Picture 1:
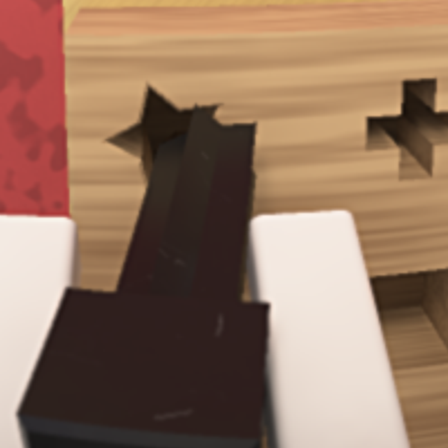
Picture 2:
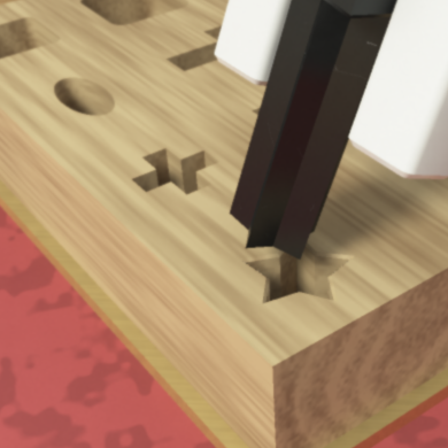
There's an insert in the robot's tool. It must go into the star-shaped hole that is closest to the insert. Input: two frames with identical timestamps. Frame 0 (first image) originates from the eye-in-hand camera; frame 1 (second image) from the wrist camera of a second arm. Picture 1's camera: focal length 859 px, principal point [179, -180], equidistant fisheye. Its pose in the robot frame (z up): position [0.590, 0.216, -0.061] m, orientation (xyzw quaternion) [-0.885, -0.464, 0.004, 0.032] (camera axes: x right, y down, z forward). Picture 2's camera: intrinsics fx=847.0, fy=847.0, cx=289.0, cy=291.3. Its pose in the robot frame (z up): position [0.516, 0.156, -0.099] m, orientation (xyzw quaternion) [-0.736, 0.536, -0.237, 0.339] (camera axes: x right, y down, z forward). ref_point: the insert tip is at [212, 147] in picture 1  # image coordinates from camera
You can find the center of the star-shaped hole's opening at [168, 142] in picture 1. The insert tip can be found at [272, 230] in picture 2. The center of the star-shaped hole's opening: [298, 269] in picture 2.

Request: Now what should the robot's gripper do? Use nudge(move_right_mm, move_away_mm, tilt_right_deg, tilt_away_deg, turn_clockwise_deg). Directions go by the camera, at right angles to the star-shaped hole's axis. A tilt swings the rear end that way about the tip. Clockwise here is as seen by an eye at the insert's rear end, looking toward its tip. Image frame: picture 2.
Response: nudge(4.5, -5.2, -17, -1, 0)
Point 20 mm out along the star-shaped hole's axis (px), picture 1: [170, 185]
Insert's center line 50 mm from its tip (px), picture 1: [165, 384]
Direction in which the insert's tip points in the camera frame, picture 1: [0.13, -0.18, 0.97]
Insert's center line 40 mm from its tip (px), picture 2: [342, 22]
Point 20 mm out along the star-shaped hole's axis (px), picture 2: [297, 175]
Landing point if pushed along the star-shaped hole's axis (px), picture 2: [273, 252]
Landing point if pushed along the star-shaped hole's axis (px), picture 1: [211, 138]

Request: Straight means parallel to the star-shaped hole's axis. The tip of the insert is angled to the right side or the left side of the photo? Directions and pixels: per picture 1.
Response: It is angled to the right side.

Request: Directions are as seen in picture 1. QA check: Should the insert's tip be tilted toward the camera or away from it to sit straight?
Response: The tip should be tilted 13° away from the camera.

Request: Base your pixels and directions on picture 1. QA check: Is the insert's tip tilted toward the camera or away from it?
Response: The tip is tilted 13° toward the camera.
